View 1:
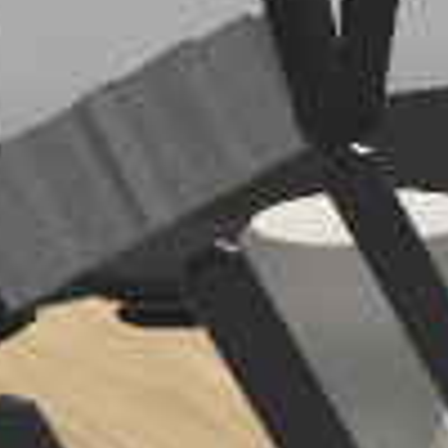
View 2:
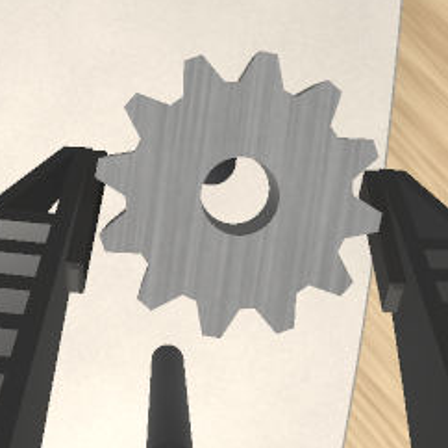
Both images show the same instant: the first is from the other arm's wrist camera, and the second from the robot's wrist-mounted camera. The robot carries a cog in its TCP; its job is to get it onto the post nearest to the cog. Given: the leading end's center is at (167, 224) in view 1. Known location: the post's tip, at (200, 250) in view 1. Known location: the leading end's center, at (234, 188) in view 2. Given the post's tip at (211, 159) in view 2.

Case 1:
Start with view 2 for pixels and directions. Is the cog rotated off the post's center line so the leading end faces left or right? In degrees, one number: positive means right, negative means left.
2
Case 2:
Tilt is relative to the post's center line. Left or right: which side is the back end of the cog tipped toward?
Left
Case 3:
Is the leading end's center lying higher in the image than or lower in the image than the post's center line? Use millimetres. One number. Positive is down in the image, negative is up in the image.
4
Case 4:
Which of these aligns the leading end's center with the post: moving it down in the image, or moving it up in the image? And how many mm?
4 mm up
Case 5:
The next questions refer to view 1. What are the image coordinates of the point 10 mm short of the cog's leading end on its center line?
(109, 117)
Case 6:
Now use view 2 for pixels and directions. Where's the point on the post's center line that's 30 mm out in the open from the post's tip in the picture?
(231, 160)
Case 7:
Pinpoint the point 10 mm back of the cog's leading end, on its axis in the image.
(239, 195)
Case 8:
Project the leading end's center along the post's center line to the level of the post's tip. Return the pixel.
(231, 187)
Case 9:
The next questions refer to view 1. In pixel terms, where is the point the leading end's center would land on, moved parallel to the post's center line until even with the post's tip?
(187, 256)
